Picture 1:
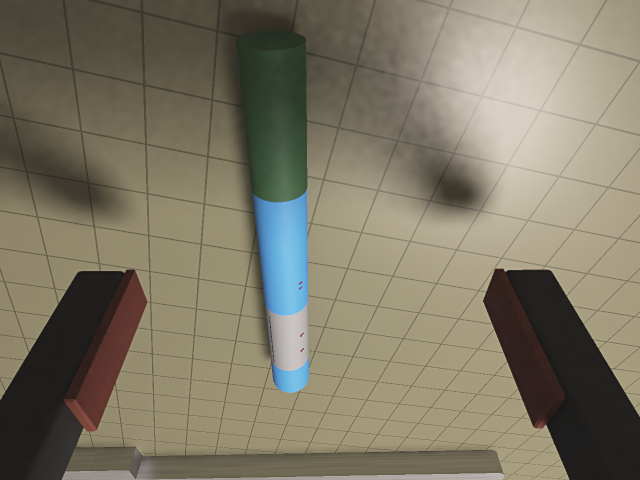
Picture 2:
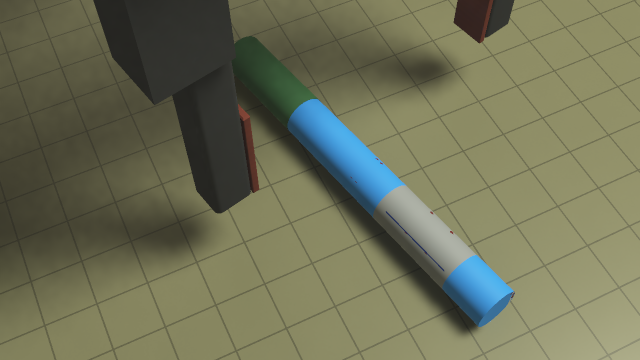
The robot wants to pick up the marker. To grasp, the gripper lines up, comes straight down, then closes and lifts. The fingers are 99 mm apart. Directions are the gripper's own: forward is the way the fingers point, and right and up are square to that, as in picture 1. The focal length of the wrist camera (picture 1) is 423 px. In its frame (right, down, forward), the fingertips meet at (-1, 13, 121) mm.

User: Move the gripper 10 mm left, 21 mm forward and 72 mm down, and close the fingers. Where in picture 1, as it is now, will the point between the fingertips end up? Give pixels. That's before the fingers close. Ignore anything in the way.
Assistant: (292, 363)

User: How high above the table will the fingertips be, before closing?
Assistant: 7 mm

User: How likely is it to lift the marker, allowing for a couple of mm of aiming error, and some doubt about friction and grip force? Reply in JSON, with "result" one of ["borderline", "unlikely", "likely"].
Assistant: {"result": "likely"}
